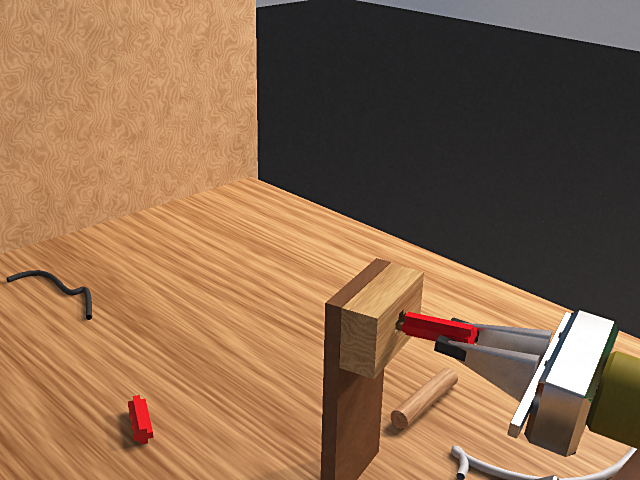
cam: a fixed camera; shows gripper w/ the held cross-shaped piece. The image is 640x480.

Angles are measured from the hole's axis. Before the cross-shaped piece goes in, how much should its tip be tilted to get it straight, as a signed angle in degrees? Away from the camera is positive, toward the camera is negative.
-5°
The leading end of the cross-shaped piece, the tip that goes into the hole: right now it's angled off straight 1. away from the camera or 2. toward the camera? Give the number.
1
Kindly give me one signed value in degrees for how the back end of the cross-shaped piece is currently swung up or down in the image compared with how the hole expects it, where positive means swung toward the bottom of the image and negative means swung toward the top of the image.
-4°
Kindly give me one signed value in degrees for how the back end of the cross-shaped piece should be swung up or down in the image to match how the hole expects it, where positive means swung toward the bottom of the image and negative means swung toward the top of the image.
+4°
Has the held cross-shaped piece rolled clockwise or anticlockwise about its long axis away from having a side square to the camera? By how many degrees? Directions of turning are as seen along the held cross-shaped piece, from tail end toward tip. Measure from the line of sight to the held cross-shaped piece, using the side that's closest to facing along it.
anticlockwise, 33 degrees
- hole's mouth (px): x=400, y=322
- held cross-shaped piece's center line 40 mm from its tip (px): x=463, y=335
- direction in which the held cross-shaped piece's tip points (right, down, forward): [-0.85, -0.15, 0.51]
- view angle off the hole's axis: 71 degrees
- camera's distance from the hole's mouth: 56.0 cm
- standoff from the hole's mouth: 4.0 mm
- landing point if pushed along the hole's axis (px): x=401, y=321
